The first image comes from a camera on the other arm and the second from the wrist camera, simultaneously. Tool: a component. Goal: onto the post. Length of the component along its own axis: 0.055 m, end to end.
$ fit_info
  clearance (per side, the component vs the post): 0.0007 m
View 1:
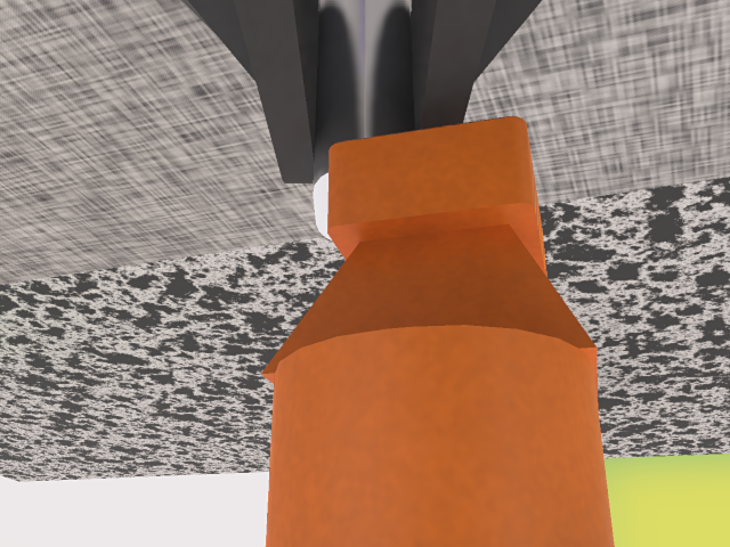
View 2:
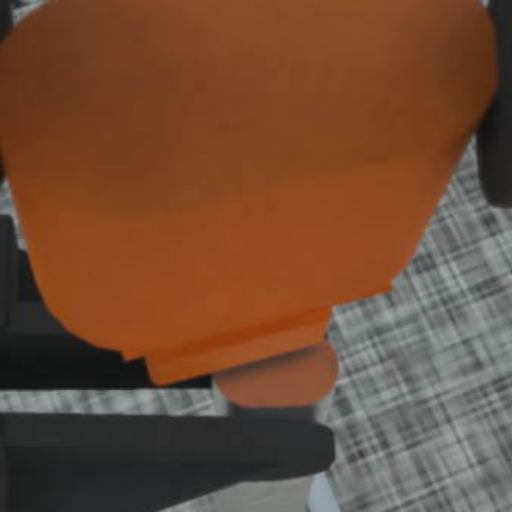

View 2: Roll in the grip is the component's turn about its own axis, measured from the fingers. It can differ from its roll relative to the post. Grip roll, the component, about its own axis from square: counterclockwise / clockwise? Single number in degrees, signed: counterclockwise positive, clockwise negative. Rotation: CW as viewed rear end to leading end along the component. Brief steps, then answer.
Across its leading end, its midline runs from [135, 327] to [305, 283]
Square in the fingers, that would run from [133, 301] to [309, 309]
So it's rolled about 18° counterclockwise
=> +18
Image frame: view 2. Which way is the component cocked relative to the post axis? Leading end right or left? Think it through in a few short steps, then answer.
Leading end at [221, 305]
50 mm back along its center line: [246, 99]
If it were straight, that would be at [217, 98]
The difference has a component of 28.3 px right
At about 10.73 px/mm, that's 28.3 / 10.73 = 2.6 mm
Its rear end leans asin(2.6 / 50) = 3° that way, so its leading end points left
=> Left
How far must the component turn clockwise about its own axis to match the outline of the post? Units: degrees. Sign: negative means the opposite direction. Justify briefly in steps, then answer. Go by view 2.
Across its leading end, its midline runs from [135, 327] to [305, 283]
Matched to the post, that would run from [132, 305] to [309, 304]
So it's rolled about 15° counterclockwise
=> +15
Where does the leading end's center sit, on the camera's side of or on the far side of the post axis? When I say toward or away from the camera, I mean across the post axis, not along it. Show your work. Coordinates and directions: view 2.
View 2: leading end at [221, 305], post at [275, 367]
View 1: leading end at [445, 193], post at [365, 209]
Let g be the gap along the axis, d the offset away from view 2's camera, and s the offset to the right in view 2
s ≈ -7.7 mm
In view 2 it looks 7.5 mm out along the axis: 0.33 g + 0.94 d + 0.08 s = 7.5
In view 1 it looks -1.6 mm out along the axis: 0.85 g + 0.04 d + 0.53 s = -1.6
Solving: g = 2.6 mm, d = 7.7 mm
=> Far side
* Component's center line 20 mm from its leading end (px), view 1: [454, 381]
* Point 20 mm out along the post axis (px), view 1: [365, 378]
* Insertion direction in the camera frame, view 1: [0.00, -0.89, 0.46]
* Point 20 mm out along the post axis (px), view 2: [282, 311]
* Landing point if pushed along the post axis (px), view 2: [221, 312]
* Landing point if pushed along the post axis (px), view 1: [444, 172]
